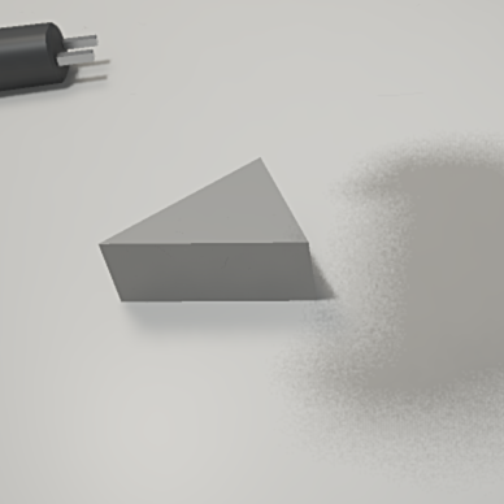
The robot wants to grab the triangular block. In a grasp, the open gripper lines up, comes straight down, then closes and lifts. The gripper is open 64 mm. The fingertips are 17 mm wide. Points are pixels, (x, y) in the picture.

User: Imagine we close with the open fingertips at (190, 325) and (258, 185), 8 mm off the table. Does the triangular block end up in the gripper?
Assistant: Yes.
